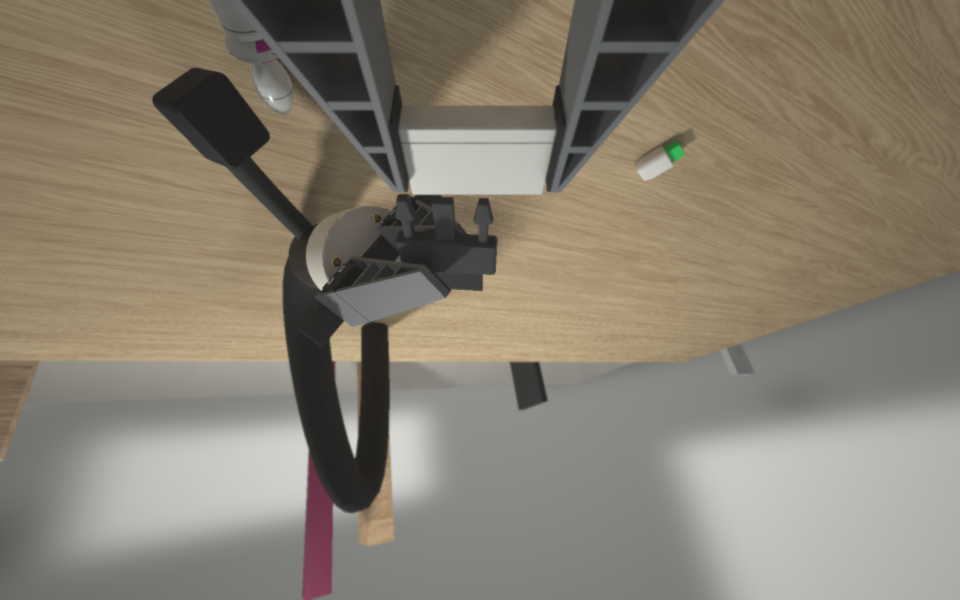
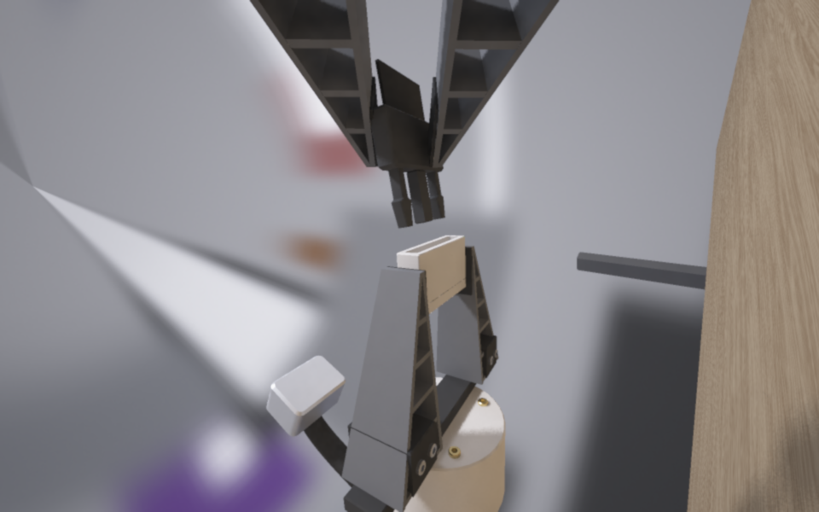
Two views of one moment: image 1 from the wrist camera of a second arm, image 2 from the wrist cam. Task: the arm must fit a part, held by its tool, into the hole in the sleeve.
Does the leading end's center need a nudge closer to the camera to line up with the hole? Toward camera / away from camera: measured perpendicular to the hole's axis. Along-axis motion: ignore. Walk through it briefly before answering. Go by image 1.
Image 1: leading end at (442, 199), hole at (477, 183)
Image 2: leading end at (424, 222), hole at (434, 243)
Let g be the gap along the axis, d the offset away from image 1's camera, and s the offset to the right in image 1
s ≈ -12.3 mm
In image 1 it looks 5.4 mm out along the axis: 0.71 g - 0.71 d - 0.05 s = 5.4
In image 2 it looks 7.9 mm out along the axis: 0.98 g - 0.09 d + 0.15 s = 7.9
Solving: g = 10.3 mm, d = 3.5 mm
=> Yes
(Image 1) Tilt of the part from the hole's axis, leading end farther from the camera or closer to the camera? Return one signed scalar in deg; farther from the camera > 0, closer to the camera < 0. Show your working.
Leading end at (442, 199)
30 mm back along its center line: (448, 256)
If it were straight, that would be at (448, 248)
The difference has a component of 8.4 px closer to the camera
At about 1.93 px/mm, that's 8.4 / 1.93 = 4.4 mm
Its back end leans asin(4.4 / 30) = 8° that way, so its leading end points farther from the camera
=> 8
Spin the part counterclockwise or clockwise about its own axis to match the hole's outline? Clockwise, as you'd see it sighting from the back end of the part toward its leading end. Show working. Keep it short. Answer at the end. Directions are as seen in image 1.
Across its leading end, its midline runs from (397, 197) to (488, 201)
Matched to the hole, that would run from (396, 199) to (488, 199)
So it's rolled about 5° counterclockwise
=> Clockwise
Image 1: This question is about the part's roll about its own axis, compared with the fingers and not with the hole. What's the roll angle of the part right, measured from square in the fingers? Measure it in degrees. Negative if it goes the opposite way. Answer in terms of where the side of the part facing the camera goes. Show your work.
Across its leading end, its midline runs from (397, 197) to (488, 201)
Square in the fingers, that would run from (406, 183) to (481, 216)
So it's rolled about 29° right
=> 29
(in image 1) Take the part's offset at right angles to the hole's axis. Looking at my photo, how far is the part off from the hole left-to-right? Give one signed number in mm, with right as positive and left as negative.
-12.3 mm
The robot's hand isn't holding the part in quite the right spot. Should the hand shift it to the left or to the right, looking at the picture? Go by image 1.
It should shift it to the right.
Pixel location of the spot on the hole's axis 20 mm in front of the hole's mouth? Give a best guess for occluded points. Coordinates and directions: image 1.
(477, 222)
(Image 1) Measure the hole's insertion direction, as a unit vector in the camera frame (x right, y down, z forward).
[0.00, -0.46, -0.89]
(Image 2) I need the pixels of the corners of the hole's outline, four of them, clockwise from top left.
(403, 252), (448, 236), (459, 236), (416, 253)
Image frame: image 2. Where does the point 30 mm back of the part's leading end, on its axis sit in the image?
(410, 139)
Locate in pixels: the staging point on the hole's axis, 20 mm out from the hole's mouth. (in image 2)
(432, 194)
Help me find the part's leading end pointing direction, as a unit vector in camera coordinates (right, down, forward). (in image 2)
[0.17, 0.98, 0.13]
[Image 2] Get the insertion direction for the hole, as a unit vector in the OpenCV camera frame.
[0.05, 0.98, 0.21]
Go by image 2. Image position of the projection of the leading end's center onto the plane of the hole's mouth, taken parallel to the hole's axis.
(425, 249)
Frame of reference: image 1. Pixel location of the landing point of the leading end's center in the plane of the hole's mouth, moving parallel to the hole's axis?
(439, 178)
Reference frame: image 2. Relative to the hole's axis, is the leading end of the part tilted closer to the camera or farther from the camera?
Closer
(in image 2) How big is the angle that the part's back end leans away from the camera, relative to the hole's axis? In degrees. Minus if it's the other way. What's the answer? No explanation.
4
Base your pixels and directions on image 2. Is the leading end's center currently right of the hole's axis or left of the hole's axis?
Left
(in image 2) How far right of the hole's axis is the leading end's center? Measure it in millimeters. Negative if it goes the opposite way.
-3.6
